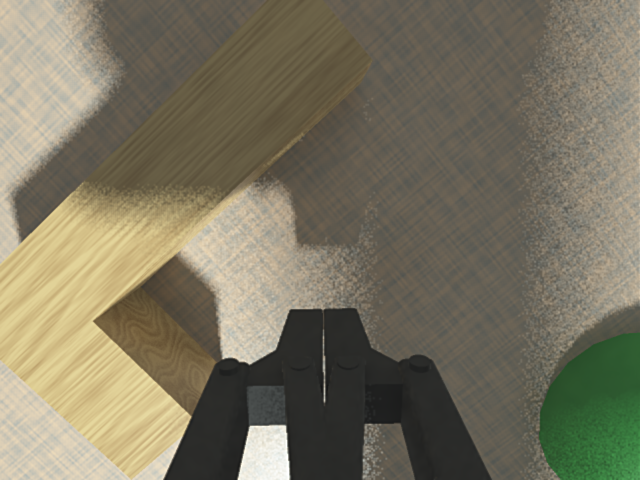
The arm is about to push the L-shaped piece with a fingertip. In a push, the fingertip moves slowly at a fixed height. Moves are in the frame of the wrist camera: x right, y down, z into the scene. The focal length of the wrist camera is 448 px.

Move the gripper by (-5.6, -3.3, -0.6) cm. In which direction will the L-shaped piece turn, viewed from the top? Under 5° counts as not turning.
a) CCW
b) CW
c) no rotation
a

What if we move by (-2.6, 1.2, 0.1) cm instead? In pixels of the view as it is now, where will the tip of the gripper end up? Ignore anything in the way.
(233, 366)

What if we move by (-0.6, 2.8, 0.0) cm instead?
(300, 423)

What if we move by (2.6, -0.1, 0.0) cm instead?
(417, 321)

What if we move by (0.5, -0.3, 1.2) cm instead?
(339, 306)

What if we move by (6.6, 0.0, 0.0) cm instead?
(556, 324)
